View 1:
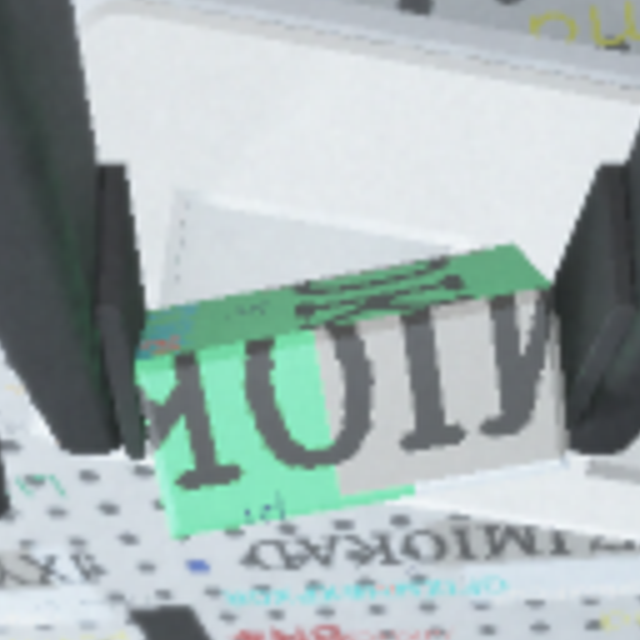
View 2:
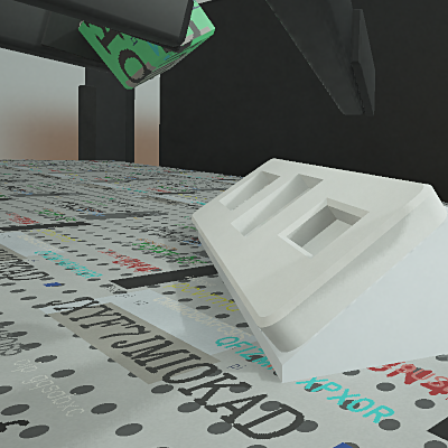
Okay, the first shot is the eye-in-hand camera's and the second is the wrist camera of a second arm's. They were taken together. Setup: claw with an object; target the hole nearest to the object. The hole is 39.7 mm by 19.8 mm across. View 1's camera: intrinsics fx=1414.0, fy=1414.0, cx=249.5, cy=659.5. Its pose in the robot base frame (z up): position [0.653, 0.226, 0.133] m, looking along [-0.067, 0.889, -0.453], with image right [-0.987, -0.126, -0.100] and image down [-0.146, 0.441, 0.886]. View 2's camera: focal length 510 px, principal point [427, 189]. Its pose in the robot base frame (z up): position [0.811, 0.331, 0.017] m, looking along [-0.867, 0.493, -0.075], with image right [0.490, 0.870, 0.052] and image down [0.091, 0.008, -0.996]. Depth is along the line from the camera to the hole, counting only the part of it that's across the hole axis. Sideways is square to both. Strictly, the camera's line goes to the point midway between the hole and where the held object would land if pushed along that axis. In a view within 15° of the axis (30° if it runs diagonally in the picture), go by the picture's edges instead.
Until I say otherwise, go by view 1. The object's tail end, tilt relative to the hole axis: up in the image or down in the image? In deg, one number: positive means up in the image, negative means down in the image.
0
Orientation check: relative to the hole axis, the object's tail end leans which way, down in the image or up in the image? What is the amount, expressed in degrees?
0 degrees
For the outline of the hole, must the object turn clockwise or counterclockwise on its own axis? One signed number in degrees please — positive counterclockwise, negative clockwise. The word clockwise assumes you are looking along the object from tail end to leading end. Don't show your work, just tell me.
-20
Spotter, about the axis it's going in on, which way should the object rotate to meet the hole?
Clockwise
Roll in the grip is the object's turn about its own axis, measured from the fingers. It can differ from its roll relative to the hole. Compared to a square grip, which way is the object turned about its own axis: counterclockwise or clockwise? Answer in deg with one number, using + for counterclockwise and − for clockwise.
10
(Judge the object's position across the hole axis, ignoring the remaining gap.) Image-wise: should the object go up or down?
Down
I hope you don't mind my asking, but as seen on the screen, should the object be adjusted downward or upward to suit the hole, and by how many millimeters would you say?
Downward, 7.6 mm
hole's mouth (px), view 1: [309, 294]
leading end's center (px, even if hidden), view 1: [341, 356]
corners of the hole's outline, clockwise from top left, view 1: [185, 203], [455, 248], [426, 381], [167, 338]
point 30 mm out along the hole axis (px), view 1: [317, 342]
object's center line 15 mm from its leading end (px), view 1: [350, 397]
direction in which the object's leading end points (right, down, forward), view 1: [0.00, -0.44, 0.90]
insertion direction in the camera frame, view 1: [0.00, -0.44, 0.90]
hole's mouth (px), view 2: [319, 224]
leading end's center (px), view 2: [170, 63]
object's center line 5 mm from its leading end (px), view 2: [159, 47]
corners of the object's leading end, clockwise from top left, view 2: [131, 89], [170, 56], [213, 34], [170, 68]
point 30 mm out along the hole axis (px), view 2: [268, 154]
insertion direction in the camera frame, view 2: [0.49, 0.80, 0.36]
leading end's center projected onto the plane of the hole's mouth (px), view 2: [302, 238]
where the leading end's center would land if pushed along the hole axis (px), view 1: [315, 241]
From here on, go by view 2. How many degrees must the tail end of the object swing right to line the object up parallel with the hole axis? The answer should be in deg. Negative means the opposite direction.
0
